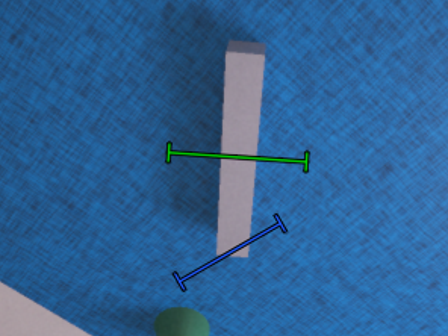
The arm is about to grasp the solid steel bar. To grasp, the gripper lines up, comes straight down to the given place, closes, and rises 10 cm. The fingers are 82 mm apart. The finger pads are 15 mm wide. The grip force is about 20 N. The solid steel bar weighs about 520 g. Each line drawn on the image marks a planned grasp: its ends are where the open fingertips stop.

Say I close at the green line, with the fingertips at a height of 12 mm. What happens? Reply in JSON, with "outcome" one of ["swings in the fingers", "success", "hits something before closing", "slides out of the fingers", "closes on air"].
{"outcome": "success"}
